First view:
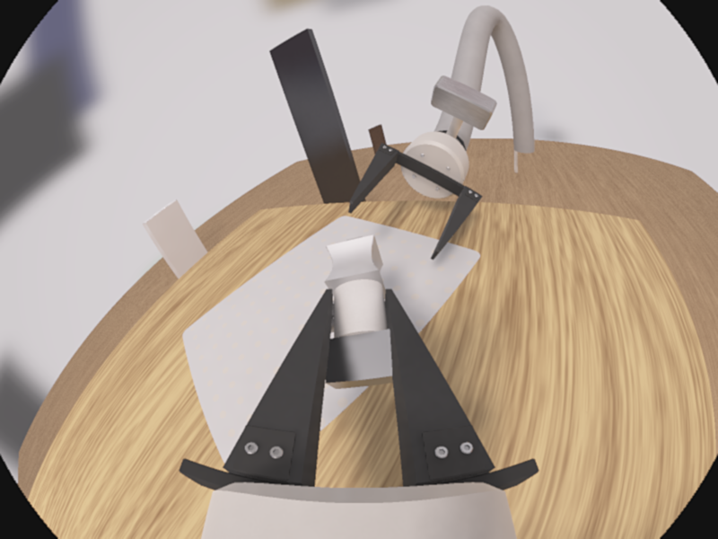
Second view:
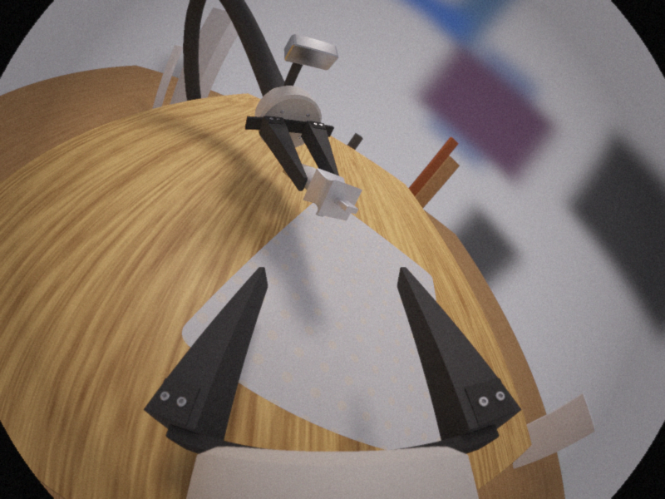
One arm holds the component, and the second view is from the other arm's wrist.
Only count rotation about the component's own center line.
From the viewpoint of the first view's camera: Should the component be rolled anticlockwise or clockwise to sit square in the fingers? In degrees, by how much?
clockwise, 15°
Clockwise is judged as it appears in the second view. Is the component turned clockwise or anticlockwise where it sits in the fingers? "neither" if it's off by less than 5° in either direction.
clockwise
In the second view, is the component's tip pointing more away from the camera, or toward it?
toward
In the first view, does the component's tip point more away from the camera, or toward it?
away
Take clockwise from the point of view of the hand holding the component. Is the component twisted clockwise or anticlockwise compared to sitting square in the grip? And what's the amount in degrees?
anticlockwise, 15°
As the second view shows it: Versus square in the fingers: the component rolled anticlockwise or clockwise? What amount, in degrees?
clockwise, 15°
